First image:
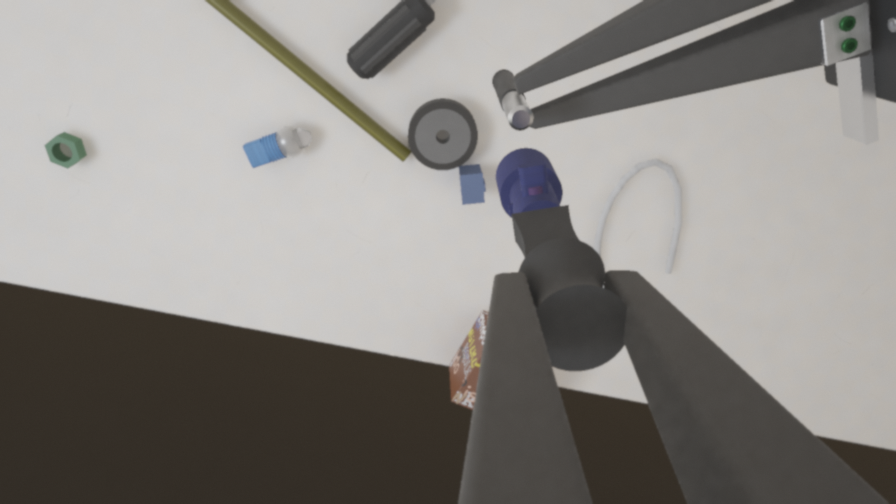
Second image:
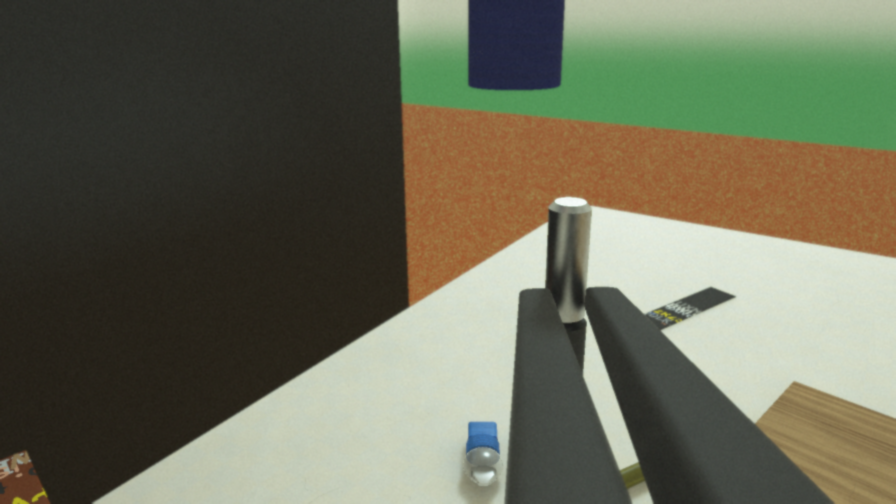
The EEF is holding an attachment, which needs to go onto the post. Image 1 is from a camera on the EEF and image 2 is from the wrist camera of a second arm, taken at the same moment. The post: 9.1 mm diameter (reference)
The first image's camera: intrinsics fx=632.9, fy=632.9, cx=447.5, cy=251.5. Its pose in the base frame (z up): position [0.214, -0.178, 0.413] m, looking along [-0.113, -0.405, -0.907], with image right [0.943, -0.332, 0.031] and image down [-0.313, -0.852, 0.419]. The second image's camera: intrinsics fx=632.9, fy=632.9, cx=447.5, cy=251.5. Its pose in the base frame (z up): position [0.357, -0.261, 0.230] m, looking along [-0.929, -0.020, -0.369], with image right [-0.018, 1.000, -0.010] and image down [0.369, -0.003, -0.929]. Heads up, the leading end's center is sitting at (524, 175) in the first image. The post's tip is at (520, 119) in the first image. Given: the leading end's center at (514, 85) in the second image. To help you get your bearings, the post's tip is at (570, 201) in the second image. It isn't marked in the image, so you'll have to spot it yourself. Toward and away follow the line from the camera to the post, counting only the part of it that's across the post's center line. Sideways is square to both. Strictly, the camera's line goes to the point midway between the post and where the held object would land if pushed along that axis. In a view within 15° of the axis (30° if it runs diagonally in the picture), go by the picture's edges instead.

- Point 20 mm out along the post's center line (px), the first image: (527, 133)
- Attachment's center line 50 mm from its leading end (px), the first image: (546, 237)
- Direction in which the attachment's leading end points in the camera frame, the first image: [-0.01, -0.43, 0.90]
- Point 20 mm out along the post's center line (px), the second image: (576, 105)
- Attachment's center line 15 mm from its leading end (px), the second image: (516, 8)
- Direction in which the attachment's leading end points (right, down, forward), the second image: [0.01, 0.94, 0.34]
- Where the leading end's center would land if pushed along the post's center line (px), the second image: (511, 195)
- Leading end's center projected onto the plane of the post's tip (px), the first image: (517, 154)

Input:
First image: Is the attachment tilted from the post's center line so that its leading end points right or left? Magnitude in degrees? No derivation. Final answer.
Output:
0 degrees

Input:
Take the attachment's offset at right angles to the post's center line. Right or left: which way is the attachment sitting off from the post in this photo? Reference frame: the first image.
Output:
left

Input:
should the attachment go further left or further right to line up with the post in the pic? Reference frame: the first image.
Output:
further right

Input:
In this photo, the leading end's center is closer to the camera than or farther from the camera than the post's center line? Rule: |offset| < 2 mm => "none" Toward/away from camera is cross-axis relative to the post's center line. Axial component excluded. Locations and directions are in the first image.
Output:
Farther
